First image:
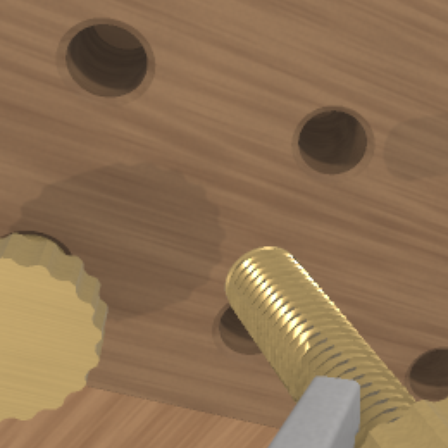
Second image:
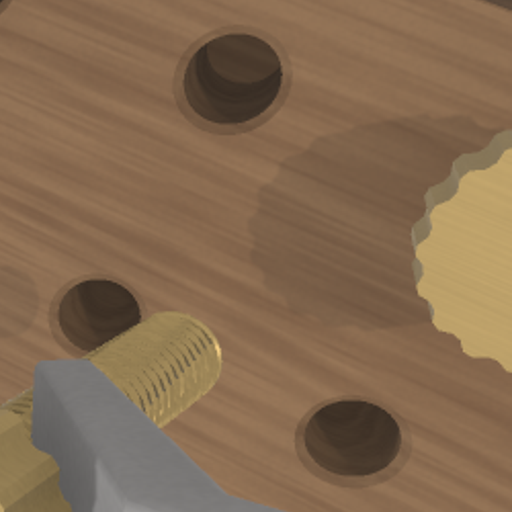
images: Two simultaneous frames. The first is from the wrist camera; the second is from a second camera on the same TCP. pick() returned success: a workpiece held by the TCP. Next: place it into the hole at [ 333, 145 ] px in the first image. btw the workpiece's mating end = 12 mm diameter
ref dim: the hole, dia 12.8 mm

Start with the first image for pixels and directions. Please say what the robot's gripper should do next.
Swing the workpiece's tail end 15° left and 5° closer to the camera, pivoting on its tip. Shift the workpiece 16.1 mm right and 6.6 mm closer to the camera. Then push it straight in.
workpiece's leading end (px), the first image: (262, 279)
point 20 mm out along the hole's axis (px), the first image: (346, 181)
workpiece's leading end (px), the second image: (175, 355)
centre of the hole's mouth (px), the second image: (97, 319)
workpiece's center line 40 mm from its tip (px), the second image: (20, 461)
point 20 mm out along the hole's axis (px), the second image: (74, 364)
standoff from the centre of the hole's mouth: 36.4 mm
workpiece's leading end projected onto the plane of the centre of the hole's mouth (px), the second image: (202, 271)
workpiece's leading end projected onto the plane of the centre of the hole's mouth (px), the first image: (253, 195)
